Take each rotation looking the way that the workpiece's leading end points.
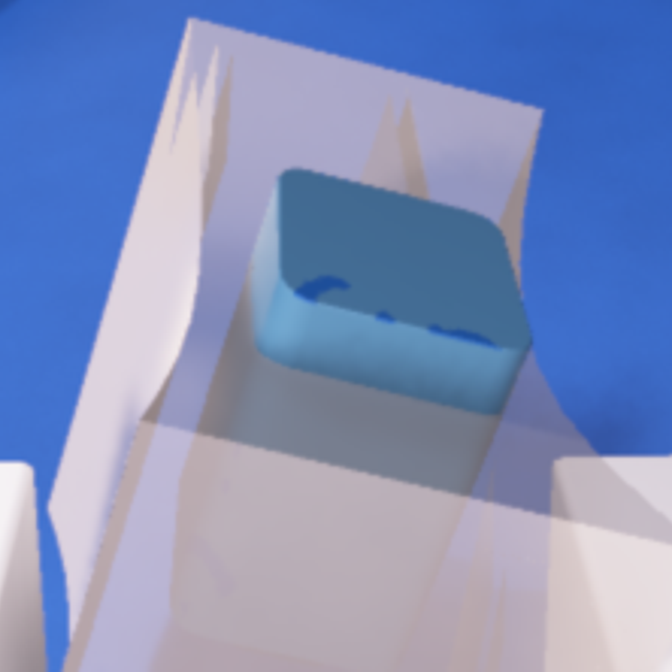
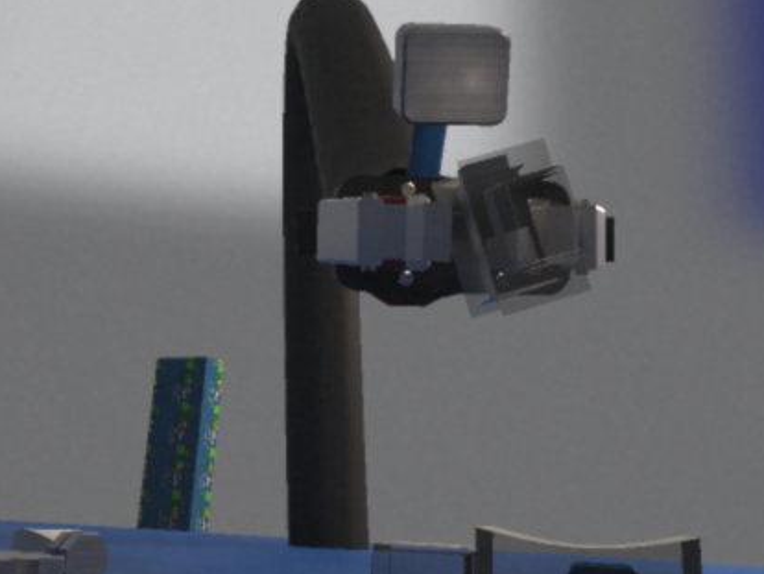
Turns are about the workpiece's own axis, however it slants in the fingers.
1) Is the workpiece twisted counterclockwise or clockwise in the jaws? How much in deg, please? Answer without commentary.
Clockwise, 17°
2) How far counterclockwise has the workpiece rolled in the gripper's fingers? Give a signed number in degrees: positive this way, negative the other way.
-17
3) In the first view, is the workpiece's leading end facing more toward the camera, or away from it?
Away
